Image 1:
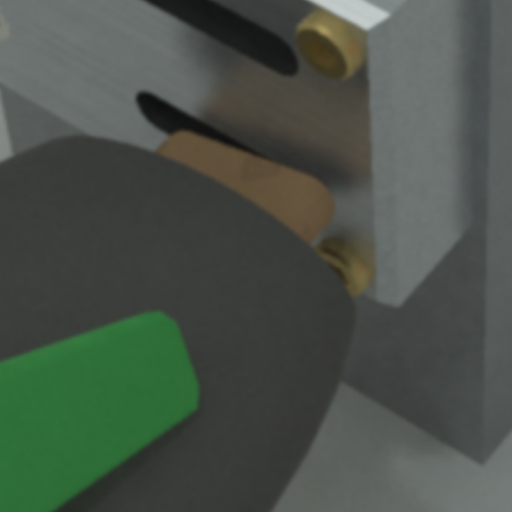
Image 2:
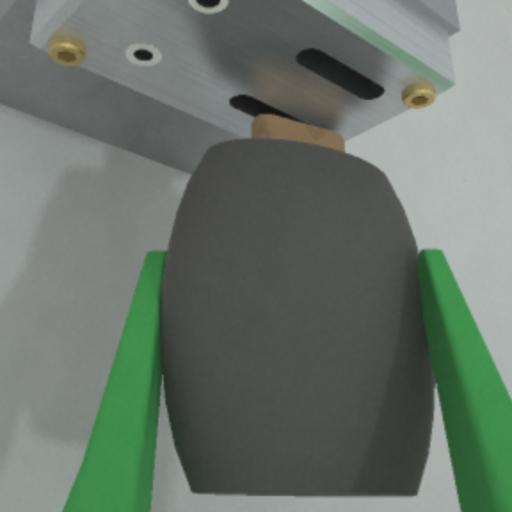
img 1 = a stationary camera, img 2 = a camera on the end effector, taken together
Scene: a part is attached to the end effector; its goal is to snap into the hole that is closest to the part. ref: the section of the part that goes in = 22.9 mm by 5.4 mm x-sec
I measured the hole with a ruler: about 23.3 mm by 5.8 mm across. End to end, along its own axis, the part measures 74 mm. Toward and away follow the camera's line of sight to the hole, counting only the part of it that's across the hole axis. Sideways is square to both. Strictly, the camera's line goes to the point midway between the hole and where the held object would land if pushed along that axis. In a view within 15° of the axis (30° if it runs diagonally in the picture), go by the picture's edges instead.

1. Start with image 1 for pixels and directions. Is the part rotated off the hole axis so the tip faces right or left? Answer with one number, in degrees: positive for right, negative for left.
0
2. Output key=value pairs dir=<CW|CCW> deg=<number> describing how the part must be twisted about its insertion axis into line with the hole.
dir=CW deg=14
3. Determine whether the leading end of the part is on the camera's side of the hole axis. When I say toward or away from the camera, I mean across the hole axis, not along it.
yes
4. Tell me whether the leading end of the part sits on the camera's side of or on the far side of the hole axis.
camera's side
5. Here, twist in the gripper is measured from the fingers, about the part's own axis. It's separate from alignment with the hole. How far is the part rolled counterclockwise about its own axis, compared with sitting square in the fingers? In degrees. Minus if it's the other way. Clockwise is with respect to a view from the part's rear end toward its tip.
-26
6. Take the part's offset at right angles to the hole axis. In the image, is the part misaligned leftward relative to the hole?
No
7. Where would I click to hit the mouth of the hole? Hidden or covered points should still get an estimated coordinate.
(220, 148)
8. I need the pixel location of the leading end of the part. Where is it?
(254, 171)
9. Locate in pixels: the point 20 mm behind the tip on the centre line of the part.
(131, 298)
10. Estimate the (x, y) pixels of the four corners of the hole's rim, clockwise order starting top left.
(134, 83), (305, 179), (308, 214), (139, 118)
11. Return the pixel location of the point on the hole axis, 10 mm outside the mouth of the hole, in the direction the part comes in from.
(160, 208)
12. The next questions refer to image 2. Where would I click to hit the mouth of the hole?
(272, 116)
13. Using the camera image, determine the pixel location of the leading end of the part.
(299, 129)
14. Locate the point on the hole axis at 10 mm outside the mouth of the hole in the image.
(273, 156)
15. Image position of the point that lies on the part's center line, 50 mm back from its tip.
(305, 355)
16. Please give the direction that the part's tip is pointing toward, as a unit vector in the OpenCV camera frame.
[0.00, -0.90, 0.43]
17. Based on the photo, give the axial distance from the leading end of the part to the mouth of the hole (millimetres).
2 mm
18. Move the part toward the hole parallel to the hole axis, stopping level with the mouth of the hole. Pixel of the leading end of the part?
(298, 122)
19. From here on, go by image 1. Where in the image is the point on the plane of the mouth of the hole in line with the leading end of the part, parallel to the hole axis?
(264, 161)
